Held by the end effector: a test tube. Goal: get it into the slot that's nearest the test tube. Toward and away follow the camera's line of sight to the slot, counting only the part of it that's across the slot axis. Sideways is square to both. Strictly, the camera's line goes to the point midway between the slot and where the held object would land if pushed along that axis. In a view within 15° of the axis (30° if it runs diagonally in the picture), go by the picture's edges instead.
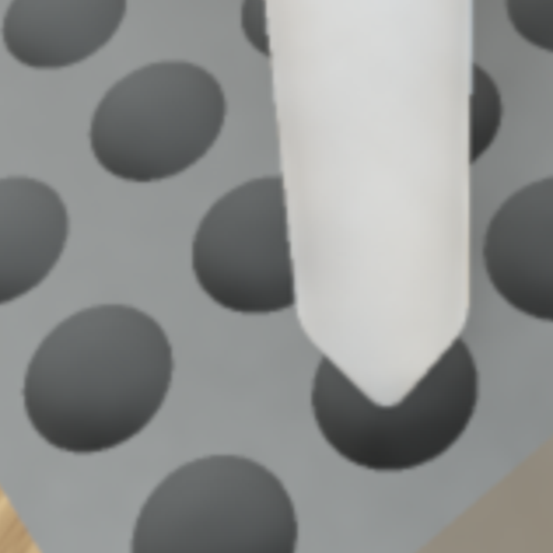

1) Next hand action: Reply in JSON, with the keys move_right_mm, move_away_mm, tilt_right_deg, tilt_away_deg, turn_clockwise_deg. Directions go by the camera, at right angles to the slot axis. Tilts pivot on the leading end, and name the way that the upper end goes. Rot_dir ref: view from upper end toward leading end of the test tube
{"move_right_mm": 0.7, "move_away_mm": 1.1, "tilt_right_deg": -14, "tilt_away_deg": -3, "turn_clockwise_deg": 0}
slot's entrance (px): (393, 388)
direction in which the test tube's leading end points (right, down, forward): [0.10, 0.76, 0.64]
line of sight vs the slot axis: 28°
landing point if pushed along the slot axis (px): (392, 399)
